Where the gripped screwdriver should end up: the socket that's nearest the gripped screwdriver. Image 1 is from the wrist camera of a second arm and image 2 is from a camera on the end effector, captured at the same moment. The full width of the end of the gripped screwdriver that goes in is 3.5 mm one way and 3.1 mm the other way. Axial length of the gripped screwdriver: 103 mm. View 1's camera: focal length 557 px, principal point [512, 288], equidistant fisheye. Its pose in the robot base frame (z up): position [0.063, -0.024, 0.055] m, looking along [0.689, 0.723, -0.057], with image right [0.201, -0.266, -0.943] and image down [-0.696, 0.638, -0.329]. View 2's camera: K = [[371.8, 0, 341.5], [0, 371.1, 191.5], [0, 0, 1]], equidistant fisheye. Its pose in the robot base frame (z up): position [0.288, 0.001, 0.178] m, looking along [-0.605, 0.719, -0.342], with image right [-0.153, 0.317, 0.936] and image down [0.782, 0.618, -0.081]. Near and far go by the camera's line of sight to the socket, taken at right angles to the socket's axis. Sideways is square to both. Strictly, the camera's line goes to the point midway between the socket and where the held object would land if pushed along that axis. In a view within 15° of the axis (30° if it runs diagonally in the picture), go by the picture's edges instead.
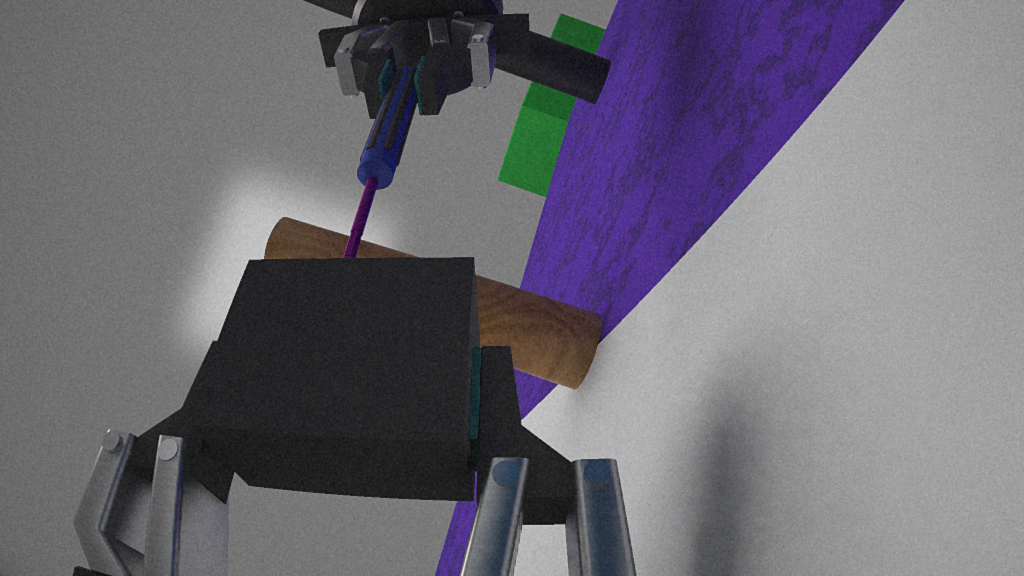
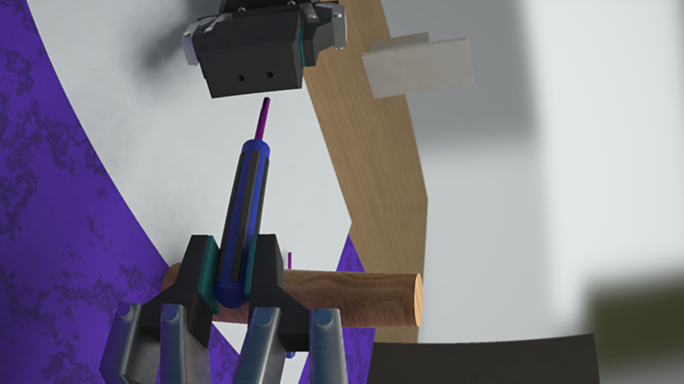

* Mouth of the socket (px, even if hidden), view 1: [332, 305]
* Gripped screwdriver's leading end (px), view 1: [348, 259]
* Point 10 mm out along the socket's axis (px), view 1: [340, 274]
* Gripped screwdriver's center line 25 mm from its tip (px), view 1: [367, 198]
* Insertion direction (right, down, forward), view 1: [0.00, 0.75, -0.66]
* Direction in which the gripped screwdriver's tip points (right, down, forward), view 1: [-0.02, 0.75, -0.66]
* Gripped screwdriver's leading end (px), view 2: [266, 99]
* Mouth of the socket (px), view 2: [269, 74]
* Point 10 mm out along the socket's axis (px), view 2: [267, 85]
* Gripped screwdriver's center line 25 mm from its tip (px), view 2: [259, 132]
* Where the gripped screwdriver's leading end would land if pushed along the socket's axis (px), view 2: [270, 79]
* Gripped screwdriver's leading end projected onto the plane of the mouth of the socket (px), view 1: [334, 313]

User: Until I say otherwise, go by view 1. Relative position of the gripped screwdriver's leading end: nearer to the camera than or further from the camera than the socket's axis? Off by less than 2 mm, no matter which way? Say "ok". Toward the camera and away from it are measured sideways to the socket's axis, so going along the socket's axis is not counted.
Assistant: Further

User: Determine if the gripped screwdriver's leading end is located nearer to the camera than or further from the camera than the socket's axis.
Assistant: Further

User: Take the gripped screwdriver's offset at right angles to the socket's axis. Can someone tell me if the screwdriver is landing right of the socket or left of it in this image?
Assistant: It's landing right of it.

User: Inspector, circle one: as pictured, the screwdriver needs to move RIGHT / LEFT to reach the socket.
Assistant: Left

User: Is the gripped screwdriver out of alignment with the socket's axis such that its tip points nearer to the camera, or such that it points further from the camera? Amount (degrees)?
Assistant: 0°

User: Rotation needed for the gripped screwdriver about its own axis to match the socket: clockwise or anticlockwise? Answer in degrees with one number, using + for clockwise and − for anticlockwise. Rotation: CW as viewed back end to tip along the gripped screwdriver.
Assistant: -1
